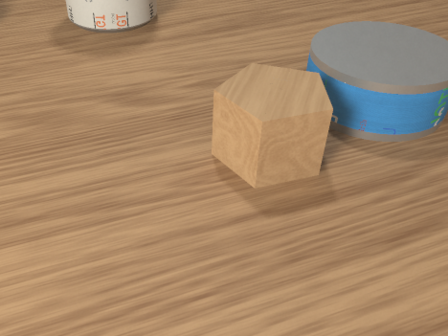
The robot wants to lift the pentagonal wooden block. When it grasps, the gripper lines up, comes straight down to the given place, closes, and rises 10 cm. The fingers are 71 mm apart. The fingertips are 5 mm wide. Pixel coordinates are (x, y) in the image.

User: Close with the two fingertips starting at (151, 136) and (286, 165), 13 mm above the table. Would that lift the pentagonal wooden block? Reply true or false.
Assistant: false
